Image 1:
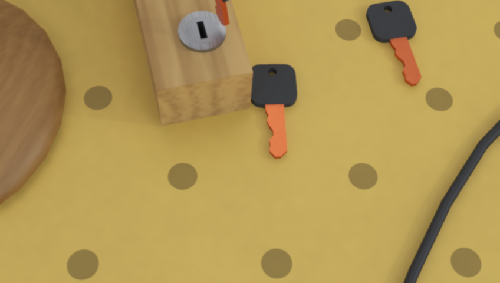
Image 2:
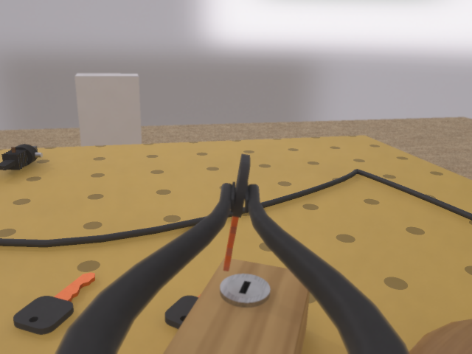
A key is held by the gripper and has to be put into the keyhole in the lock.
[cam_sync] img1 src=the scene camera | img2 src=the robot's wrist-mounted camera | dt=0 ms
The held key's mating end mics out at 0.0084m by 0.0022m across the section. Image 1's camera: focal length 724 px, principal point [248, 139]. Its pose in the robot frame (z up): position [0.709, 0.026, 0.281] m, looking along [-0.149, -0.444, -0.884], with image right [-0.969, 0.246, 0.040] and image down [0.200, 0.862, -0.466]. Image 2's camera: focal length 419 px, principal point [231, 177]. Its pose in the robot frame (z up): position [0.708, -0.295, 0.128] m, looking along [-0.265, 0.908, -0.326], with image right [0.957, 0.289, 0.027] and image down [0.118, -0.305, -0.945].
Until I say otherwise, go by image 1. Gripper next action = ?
Swing the key's top 6° right and 5° away from the camera, pivoting on its bottom. Twist it 15° clockwise, as seen from its top. Move the key 8.7 mm left. Then push it straight in.
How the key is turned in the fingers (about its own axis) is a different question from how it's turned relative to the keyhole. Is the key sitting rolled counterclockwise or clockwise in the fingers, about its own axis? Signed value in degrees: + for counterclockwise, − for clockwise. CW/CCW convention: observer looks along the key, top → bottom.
0
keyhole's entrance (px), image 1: [202, 30]
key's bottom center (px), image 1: [222, 21]
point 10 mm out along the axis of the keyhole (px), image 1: [201, 15]
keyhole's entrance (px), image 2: [245, 287]
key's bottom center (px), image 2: [226, 269]
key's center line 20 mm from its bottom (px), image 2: [234, 224]
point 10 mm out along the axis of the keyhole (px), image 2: [246, 265]
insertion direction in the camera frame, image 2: [-0.03, 0.95, 0.33]
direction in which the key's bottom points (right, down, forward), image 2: [-0.16, 0.94, 0.29]
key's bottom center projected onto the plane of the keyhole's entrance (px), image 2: [225, 281]
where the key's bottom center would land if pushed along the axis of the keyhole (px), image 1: [222, 29]
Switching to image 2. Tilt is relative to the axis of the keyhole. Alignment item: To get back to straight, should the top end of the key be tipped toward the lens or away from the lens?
The top end should be tipped 2° toward the lens.
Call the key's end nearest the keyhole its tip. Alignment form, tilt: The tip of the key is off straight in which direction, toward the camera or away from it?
The tip is off straight by 2° toward the camera.
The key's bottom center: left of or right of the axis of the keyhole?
left
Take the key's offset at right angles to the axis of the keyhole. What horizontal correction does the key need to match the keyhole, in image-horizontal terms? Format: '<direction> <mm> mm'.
right 7.9 mm
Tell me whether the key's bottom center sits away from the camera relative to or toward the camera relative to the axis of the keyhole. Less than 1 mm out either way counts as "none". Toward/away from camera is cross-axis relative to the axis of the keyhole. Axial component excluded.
away
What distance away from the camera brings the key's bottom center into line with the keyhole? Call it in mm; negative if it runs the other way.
-3.7
